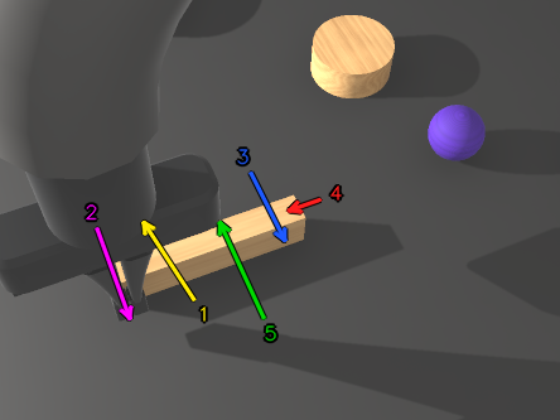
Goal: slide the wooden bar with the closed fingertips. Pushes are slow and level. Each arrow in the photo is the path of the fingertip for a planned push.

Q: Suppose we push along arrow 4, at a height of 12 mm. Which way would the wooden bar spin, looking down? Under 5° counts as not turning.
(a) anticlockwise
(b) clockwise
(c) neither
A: c
